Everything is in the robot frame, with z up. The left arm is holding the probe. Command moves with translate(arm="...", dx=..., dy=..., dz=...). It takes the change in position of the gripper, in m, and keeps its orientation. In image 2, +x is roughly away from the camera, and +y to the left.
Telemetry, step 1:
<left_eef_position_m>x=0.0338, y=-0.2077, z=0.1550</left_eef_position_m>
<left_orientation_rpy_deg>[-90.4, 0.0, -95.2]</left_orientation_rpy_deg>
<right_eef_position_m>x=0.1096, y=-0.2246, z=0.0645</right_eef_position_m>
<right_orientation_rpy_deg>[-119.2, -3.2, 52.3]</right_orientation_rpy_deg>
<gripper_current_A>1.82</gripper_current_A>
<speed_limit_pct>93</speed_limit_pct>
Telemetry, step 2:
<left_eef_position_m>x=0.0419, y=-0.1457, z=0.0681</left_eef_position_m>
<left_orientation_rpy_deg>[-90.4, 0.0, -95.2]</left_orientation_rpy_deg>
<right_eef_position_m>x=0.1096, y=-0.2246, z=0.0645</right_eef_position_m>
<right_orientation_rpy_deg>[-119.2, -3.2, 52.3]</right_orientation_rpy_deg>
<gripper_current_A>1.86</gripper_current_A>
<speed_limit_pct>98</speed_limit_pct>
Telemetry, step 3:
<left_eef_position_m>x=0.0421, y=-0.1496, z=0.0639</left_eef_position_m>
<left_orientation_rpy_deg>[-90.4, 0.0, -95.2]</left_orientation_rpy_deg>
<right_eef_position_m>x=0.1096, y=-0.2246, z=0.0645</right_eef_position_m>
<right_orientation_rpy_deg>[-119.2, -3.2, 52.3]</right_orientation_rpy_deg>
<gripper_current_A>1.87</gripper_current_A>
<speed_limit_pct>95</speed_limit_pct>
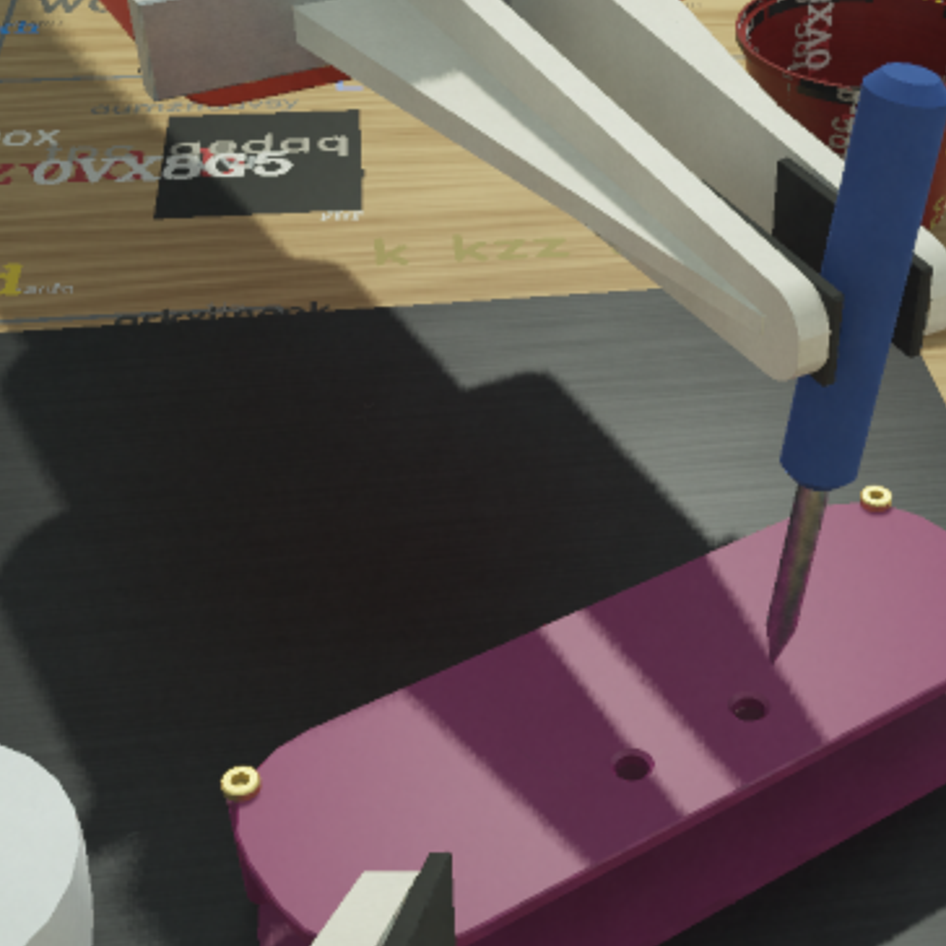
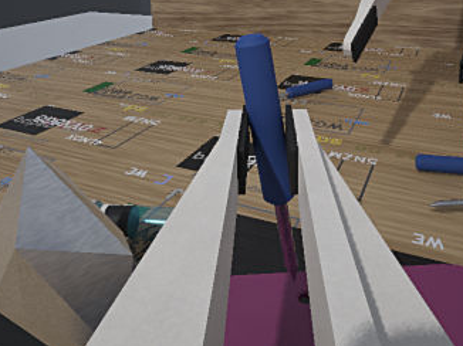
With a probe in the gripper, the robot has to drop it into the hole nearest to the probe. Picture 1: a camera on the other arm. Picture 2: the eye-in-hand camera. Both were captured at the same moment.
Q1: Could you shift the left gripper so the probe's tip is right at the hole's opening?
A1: translate(arm="left", dx=0.0000, dy=-0.0041, dz=-0.0071)

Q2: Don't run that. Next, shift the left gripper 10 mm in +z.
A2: translate(arm="left", dx=0.0000, dy=0.0000, dz=0.0100)
